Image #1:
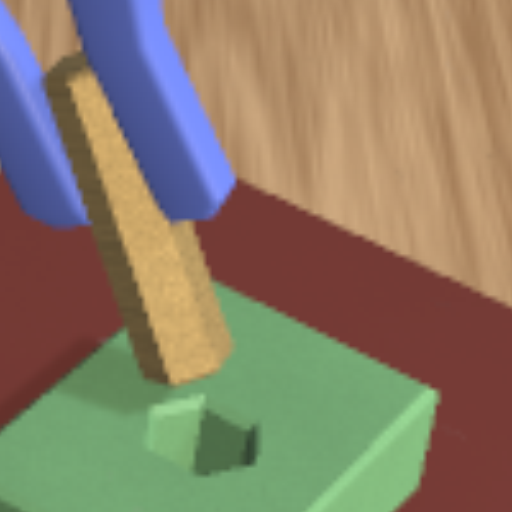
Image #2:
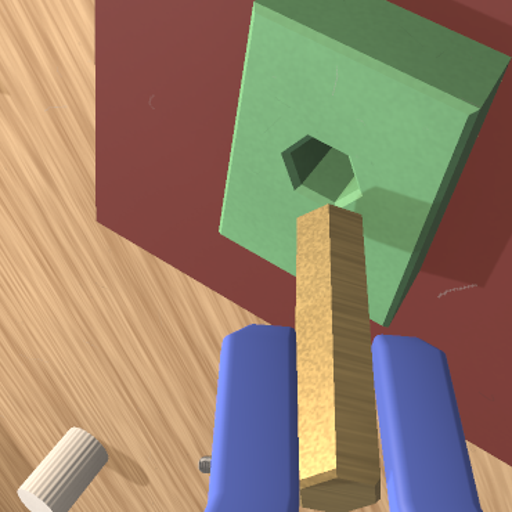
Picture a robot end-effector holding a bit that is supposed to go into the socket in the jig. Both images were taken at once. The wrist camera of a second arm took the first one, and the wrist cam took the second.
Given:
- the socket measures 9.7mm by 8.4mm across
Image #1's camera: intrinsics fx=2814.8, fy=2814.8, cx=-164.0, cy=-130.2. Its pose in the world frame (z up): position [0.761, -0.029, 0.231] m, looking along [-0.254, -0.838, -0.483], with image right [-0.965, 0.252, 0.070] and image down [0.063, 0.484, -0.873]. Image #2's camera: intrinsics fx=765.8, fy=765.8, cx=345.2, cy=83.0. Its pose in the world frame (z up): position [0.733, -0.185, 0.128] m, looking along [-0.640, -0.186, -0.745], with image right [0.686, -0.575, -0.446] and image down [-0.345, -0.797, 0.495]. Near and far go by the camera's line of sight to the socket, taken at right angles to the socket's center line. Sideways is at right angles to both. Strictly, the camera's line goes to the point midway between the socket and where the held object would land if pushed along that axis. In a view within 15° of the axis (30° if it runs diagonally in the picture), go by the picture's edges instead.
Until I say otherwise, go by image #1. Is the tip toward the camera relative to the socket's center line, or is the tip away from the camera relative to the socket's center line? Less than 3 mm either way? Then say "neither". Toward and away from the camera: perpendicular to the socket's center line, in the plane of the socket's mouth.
Away
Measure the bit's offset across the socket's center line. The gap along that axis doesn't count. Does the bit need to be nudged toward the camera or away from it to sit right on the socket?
Toward it
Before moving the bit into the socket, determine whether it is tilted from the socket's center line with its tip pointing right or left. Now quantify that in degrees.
Right, 26°
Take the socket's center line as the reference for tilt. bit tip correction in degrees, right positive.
-26
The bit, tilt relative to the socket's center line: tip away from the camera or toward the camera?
Toward
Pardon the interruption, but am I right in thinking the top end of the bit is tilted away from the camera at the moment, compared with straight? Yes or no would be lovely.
Yes
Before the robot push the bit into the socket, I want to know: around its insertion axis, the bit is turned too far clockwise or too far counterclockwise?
Too far clockwise
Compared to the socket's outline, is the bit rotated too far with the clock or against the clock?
with
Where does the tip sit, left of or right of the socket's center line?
Left
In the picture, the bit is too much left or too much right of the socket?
Too much left
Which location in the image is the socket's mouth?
[202, 434]
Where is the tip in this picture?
[189, 368]
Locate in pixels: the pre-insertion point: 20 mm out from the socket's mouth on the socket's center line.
[233, 256]
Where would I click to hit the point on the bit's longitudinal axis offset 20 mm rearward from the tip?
[122, 168]
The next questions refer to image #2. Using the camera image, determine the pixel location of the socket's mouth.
[321, 174]
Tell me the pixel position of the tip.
[330, 224]
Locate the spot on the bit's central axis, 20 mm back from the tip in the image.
[334, 382]
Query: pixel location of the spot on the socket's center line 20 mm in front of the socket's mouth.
[228, 289]
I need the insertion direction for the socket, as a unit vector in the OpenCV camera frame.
[0.45, -0.50, 0.75]
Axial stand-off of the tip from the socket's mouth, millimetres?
4 mm
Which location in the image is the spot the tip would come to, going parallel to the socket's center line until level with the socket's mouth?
[343, 206]
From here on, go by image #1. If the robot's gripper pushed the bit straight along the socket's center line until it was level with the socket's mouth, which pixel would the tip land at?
[184, 399]
